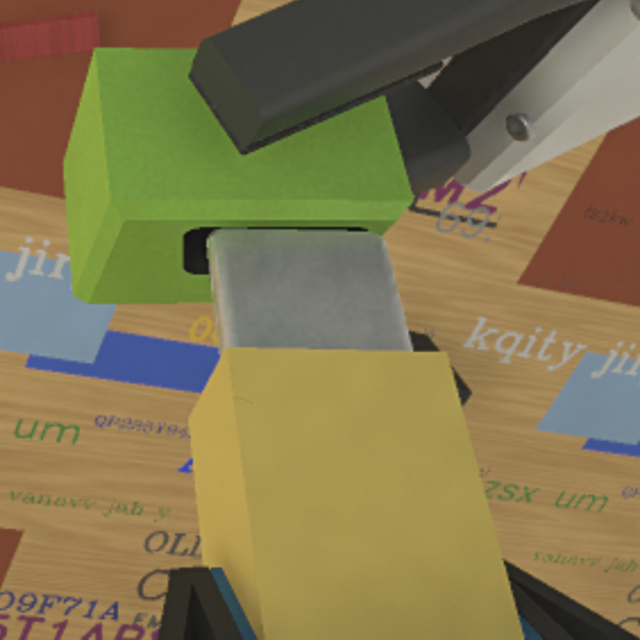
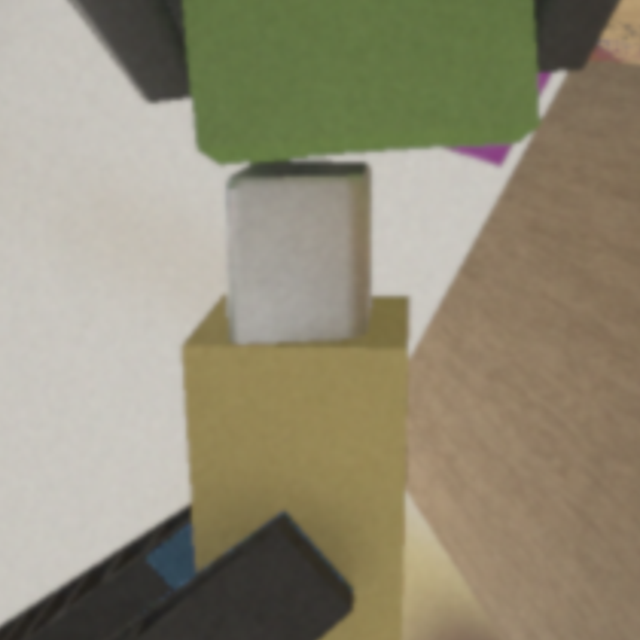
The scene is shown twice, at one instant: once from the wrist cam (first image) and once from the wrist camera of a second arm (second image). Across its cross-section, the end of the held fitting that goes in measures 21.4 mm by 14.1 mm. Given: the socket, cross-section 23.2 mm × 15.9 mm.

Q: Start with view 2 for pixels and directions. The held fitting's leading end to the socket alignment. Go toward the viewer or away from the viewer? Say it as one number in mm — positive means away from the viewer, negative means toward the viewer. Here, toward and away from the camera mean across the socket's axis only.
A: 1.5
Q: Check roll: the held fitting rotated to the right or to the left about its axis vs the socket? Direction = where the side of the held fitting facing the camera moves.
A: left
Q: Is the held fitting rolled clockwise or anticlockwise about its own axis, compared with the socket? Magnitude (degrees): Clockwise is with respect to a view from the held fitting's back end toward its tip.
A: anticlockwise, 3°
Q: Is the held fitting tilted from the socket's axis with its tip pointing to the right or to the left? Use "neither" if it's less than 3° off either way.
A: right
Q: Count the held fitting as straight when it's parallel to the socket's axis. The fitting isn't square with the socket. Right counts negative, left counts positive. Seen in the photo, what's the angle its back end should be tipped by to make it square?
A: -4°
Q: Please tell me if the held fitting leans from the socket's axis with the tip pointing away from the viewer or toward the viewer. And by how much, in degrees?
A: toward, 3°
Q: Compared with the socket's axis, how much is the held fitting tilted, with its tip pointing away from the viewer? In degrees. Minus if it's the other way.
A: -3
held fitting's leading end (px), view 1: (283, 255)
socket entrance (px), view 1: (262, 251)
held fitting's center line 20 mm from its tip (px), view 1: (312, 416)
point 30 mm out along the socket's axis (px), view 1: (309, 505)
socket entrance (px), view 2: (325, 152)
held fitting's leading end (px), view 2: (304, 168)
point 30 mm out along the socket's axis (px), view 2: (347, 414)
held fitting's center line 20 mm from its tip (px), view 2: (305, 345)
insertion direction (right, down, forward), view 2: [-0.08, -0.95, -0.31]
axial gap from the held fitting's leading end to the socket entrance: 1.5 mm
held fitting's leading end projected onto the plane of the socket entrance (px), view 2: (302, 154)
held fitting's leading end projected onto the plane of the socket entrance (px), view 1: (281, 244)
